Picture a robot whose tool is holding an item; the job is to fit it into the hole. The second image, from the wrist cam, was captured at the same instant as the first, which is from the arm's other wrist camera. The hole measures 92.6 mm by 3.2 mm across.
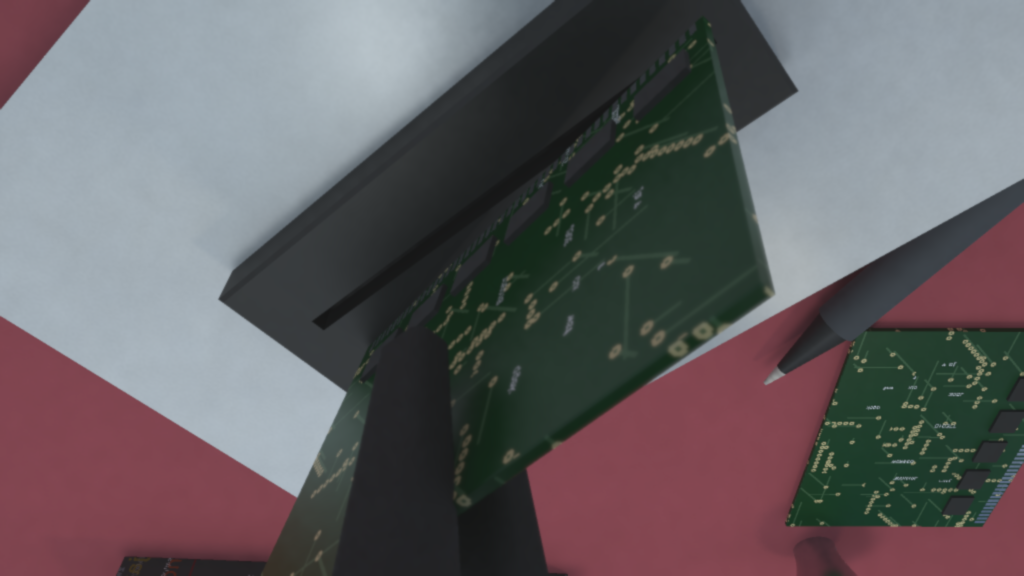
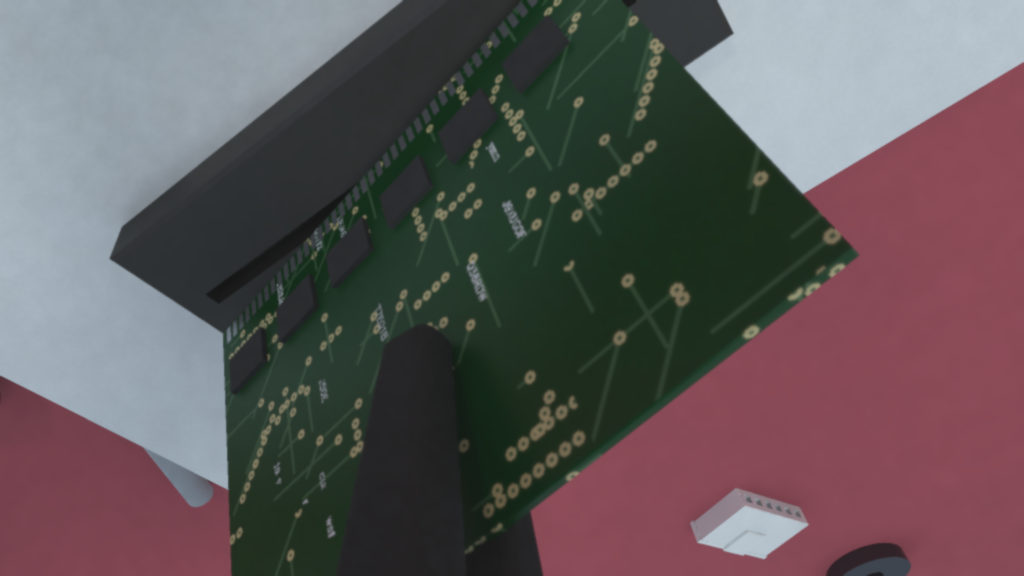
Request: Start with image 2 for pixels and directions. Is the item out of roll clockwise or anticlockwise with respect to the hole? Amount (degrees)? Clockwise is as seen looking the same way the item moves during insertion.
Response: Anticlockwise, 10 degrees
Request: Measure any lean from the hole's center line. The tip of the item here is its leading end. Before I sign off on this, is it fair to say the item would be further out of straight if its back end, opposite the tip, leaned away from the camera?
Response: Yes
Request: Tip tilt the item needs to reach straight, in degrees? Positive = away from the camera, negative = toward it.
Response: +3°
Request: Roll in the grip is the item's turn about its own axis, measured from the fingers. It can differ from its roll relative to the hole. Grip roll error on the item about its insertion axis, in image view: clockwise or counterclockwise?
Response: counterclockwise
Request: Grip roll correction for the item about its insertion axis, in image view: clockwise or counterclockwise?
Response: clockwise
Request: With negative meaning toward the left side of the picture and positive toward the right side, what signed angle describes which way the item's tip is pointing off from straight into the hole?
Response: -8°
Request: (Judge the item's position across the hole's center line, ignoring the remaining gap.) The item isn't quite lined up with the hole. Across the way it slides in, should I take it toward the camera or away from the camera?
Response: away
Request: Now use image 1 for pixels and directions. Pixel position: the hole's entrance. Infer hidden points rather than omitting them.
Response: (488, 200)
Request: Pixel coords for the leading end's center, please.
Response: (509, 212)
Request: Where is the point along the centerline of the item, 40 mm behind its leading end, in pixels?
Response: (465, 357)
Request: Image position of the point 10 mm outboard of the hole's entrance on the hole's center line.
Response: (486, 230)
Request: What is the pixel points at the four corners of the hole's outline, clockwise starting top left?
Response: (313, 319), (702, 30), (713, 46), (326, 328)
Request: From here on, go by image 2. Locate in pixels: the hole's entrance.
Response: (400, 161)
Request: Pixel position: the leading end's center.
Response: (378, 165)
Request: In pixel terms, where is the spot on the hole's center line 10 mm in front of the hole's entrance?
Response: (403, 194)
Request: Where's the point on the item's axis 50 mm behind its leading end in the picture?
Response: (446, 395)
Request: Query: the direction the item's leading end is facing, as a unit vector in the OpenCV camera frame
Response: [-0.29, -0.67, 0.68]
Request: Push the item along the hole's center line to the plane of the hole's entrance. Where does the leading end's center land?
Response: (378, 157)
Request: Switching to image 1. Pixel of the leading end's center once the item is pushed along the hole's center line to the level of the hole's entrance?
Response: (509, 204)
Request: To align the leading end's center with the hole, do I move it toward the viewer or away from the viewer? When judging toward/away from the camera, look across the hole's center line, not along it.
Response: Toward
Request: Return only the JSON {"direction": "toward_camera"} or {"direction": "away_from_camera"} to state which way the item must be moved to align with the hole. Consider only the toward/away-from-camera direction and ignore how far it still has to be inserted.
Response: {"direction": "toward_camera"}
